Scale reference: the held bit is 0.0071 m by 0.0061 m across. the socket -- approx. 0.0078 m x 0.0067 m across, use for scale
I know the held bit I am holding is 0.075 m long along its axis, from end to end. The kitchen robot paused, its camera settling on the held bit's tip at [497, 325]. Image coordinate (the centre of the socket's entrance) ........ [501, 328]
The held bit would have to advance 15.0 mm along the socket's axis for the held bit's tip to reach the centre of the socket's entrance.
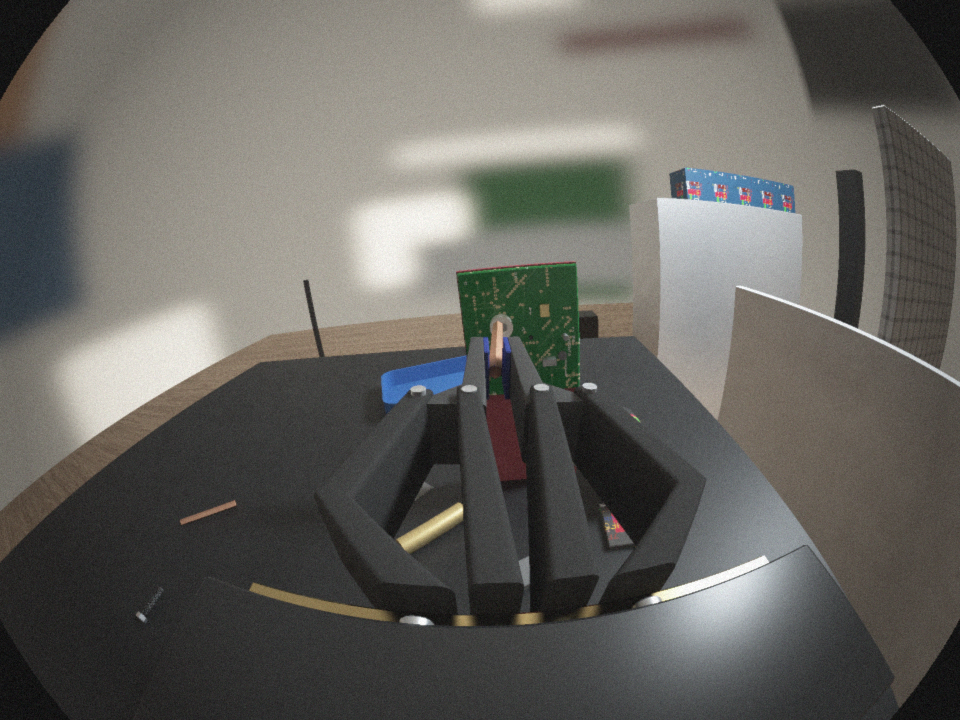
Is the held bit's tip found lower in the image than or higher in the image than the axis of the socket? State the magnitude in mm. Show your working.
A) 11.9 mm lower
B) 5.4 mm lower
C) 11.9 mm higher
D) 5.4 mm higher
Tip at [497, 325], socket at [501, 328]
Gap along the axis ≈ 15.0 mm
Pushed straight in, it lands at [497, 320]
Its miss has a component of 7.5 px up in the image
Scale that way ≈ 1.39 px/mm
Offset = 7.5 / 1.39 = 5.4 mm
Answer: D
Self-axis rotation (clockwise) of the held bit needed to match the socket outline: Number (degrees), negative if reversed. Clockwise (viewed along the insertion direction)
-6
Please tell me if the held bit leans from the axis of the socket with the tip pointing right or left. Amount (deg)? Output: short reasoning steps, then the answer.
Tip at [497, 325]
50 mm back along its center line: [496, 352]
If it were straight, that would be at [499, 349]
The difference has a component of 3.4 px left
At about 1.95 px/mm, that's 3.4 / 1.95 = 1.7 mm
Its rear end leans asin(1.7 / 50) = 2° that way, so its tip points right
Answer: 2° right
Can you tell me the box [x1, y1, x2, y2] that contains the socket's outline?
[496, 323, 506, 333]
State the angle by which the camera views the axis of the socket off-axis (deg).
15
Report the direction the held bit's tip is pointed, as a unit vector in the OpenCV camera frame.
[0.06, -0.37, 0.93]
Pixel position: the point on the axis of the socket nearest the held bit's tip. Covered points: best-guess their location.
[502, 334]
